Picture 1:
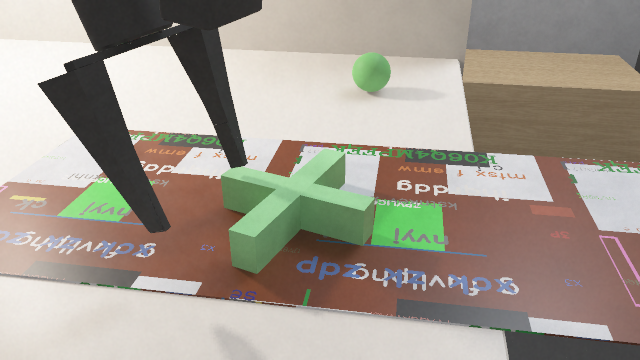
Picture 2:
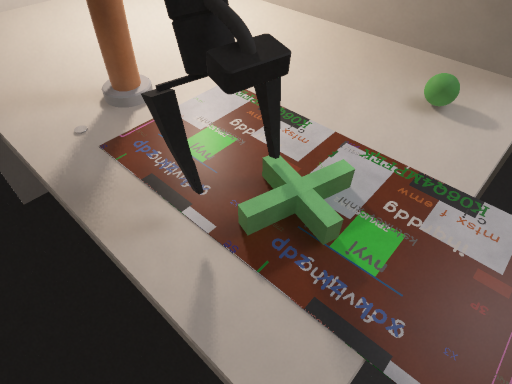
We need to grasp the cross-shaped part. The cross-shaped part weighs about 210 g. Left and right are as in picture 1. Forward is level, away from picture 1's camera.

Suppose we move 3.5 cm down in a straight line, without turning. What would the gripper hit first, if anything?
The cross-shaped part
